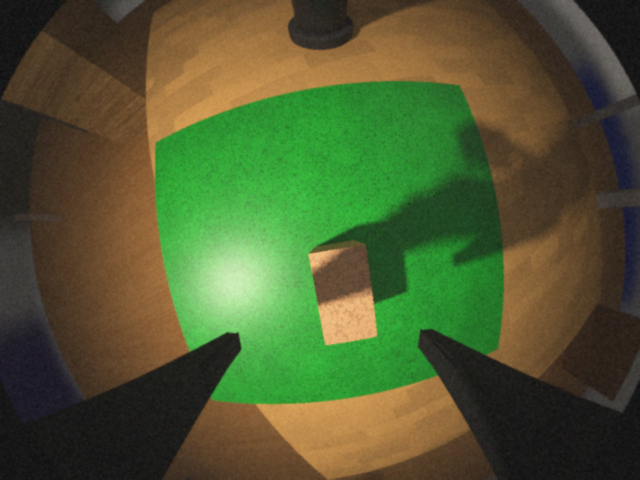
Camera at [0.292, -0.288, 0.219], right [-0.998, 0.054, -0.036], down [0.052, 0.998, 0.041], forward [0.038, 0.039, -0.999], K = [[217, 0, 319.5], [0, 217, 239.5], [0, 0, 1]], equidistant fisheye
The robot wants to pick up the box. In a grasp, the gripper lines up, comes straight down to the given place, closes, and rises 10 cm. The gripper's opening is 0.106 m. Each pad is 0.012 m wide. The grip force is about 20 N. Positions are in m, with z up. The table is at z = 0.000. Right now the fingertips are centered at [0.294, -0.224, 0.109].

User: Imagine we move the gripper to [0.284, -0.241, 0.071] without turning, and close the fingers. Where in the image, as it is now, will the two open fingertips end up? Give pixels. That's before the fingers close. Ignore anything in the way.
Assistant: [268, 296] and [412, 292]

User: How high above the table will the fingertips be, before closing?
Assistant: 0.071 m

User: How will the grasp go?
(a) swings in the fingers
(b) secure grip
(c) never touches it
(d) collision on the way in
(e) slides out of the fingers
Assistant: c
